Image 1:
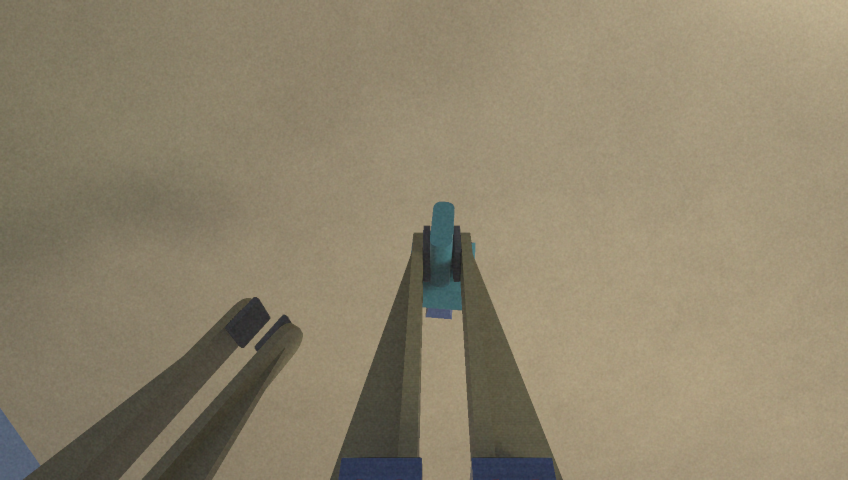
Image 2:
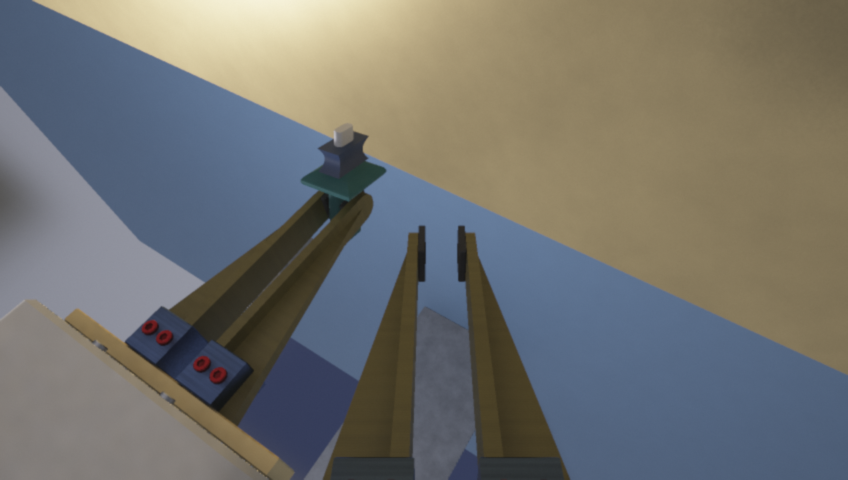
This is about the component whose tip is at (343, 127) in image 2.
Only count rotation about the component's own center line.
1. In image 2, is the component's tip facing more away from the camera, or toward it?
toward
